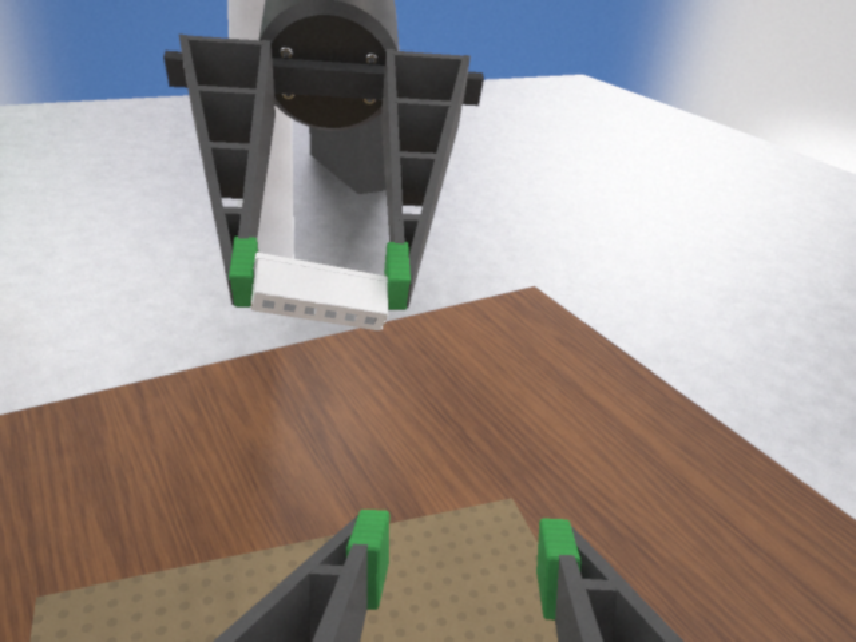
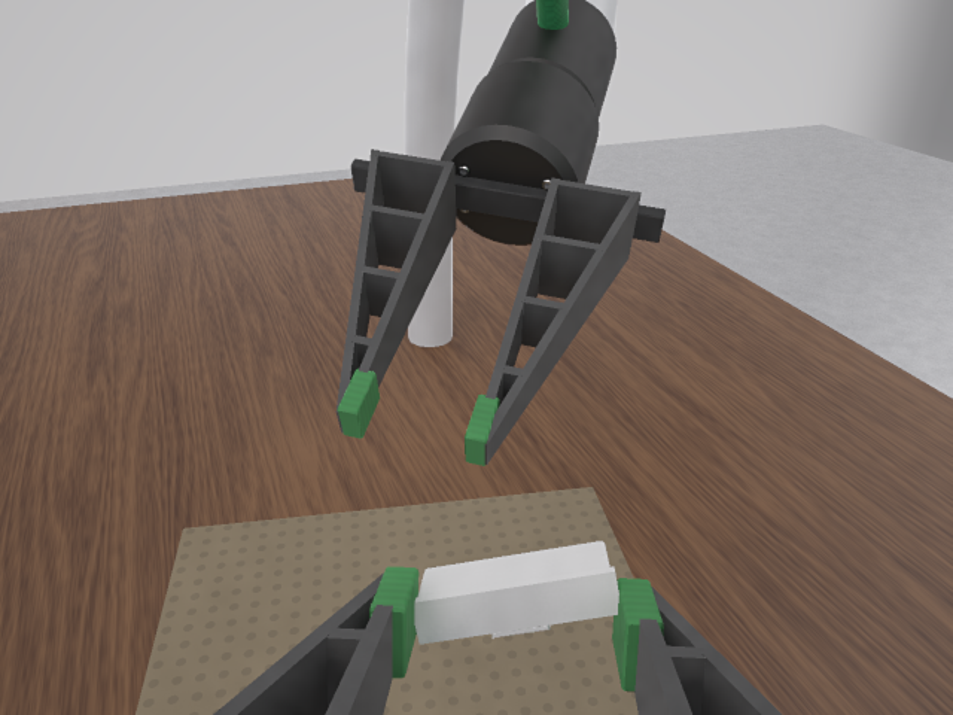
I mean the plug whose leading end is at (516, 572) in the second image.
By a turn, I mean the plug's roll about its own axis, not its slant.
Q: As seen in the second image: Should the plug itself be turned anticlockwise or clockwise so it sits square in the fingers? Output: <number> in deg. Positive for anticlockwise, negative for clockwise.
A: -13

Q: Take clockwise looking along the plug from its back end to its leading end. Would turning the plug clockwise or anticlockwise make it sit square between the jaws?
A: Clockwise

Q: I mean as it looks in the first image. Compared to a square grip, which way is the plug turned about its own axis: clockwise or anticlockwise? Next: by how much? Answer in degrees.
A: Clockwise, 13°
